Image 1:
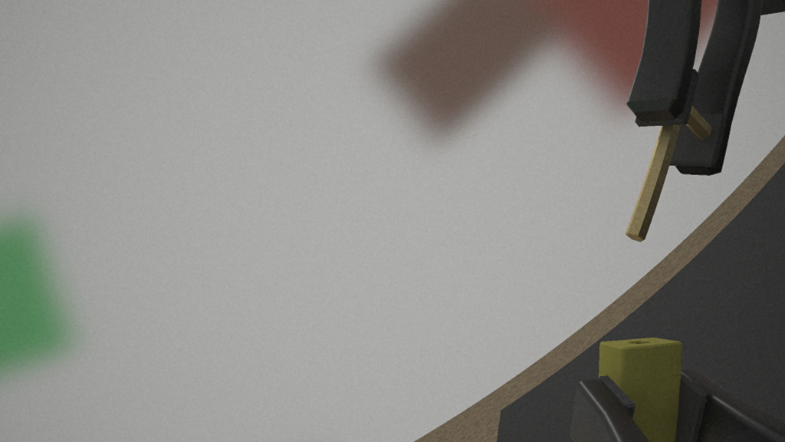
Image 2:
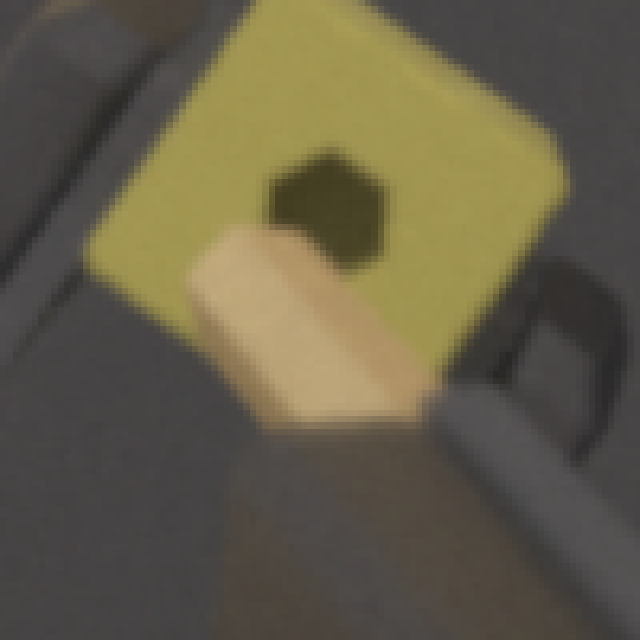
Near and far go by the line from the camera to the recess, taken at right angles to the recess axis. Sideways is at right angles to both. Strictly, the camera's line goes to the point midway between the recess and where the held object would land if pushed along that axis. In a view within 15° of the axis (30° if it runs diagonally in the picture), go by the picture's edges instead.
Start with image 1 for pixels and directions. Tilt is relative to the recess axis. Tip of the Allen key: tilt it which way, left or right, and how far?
24° to the right
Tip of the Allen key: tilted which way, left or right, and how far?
24° to the left
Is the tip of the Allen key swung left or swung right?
It's swung left.
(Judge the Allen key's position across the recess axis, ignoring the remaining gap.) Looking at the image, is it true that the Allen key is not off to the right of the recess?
Yes
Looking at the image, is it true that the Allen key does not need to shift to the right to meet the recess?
No
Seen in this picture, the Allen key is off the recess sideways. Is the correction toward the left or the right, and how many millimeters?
Toward the right, 0.7 mm
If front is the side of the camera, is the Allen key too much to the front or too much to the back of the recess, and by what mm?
Too much to the front, 1.7 mm.
